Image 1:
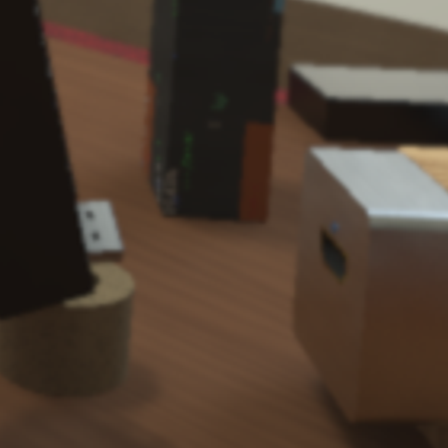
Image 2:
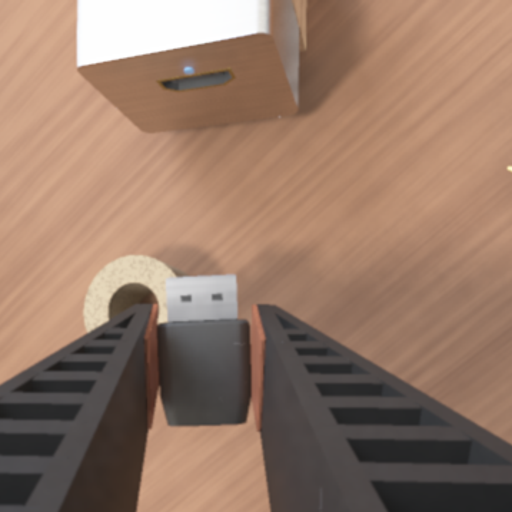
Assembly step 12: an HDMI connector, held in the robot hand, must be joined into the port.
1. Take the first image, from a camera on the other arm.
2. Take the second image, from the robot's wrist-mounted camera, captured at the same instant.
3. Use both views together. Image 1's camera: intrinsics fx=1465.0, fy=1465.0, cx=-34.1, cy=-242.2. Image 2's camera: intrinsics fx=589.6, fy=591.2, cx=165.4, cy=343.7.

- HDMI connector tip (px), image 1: (115, 234)
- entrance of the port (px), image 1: (333, 256)
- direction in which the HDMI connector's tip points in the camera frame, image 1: [1.00, -0.05, 0.08]
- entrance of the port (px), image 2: (197, 81)
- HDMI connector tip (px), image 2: (200, 276)
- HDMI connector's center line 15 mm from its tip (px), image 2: (203, 350)
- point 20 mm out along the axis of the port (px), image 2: (196, 176)
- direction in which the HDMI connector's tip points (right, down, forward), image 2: [-0.05, -1.00, -0.07]
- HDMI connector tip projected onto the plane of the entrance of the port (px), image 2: (202, 73)
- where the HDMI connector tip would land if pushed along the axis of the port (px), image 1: (337, 244)

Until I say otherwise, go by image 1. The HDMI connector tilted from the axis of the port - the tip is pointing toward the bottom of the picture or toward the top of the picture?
up

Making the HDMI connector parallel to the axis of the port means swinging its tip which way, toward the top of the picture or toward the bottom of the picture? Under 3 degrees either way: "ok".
down

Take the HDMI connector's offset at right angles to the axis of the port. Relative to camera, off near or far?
Near

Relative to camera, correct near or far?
Far

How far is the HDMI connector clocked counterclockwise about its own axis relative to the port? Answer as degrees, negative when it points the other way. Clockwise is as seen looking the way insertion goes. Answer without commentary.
-17

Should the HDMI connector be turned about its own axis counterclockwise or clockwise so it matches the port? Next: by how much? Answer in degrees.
17 degrees counterclockwise
